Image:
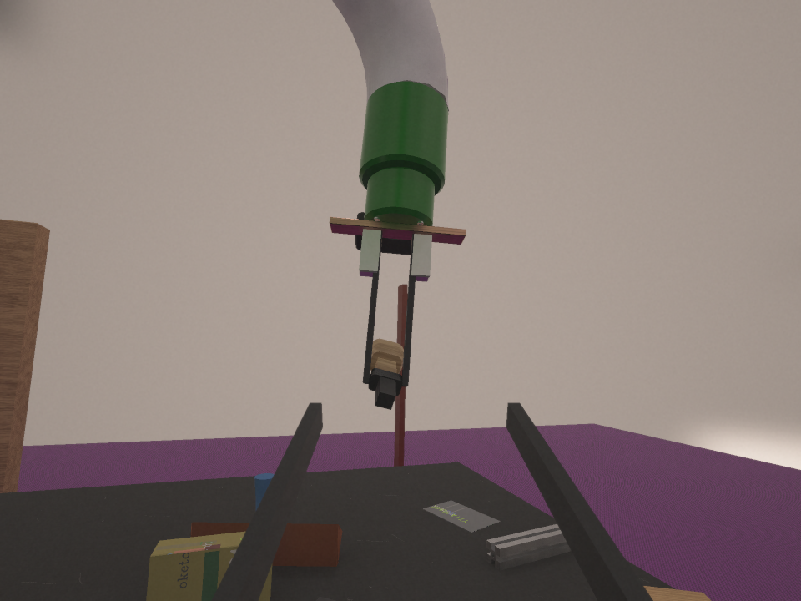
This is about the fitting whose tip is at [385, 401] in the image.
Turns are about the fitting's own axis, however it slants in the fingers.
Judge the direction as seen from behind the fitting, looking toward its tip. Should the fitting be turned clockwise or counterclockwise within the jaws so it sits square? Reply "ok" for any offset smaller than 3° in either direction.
clockwise
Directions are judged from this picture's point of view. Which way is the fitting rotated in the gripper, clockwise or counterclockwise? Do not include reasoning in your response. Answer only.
clockwise
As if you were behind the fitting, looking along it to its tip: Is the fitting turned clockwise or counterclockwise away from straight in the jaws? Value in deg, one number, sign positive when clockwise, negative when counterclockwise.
-12
